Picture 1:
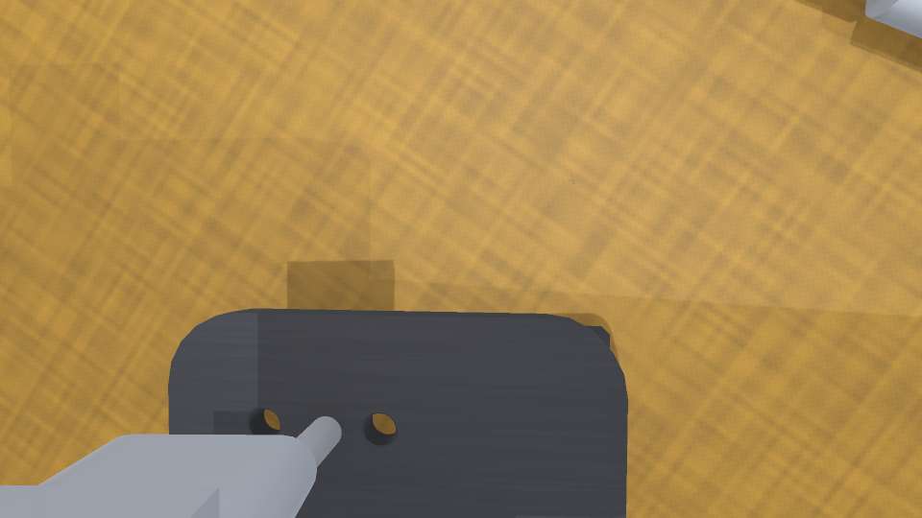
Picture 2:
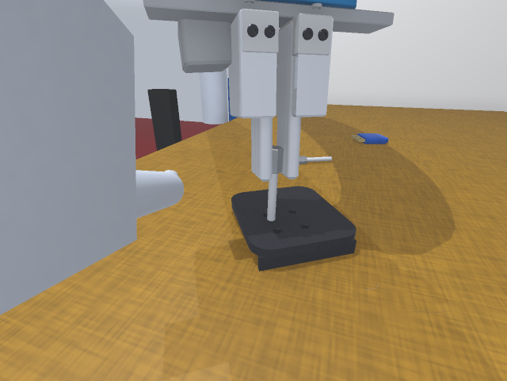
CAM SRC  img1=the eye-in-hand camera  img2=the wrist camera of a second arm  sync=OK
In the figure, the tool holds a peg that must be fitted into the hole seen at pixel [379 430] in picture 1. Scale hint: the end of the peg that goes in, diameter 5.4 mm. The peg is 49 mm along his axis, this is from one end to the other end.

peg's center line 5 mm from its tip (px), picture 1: (315, 443)
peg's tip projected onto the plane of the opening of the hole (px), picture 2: (271, 221)
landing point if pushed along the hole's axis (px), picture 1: (329, 428)
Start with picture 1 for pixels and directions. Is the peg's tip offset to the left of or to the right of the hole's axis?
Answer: left
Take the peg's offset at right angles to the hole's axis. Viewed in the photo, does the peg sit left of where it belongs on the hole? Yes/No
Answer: Yes
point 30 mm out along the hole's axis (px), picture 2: (268, 174)
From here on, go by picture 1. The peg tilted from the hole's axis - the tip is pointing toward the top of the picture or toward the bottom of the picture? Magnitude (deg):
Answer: up, 1°
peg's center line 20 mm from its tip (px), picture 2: (272, 191)
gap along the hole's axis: 1.8 mm
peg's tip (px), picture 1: (326, 432)
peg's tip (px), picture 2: (271, 218)
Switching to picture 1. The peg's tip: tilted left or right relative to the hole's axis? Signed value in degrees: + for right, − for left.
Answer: 0
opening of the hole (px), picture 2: (266, 214)
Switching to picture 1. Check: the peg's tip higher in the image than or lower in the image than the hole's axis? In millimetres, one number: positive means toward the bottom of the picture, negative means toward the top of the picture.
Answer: 0.0
